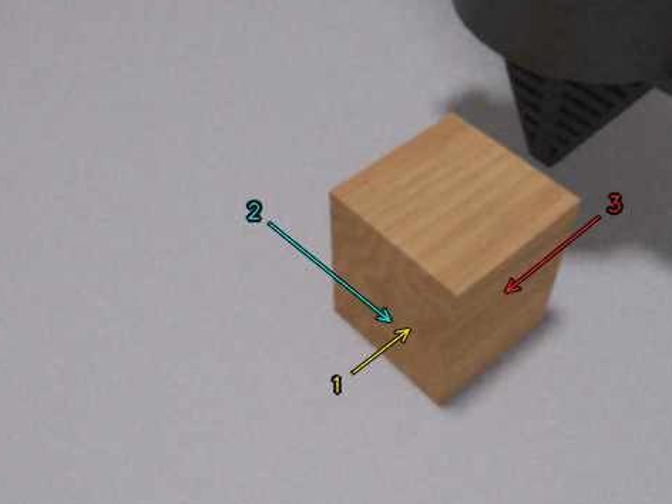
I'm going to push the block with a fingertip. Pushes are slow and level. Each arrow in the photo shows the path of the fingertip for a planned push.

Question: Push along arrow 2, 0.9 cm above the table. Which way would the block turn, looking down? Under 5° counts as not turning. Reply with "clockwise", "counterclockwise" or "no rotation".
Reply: counterclockwise
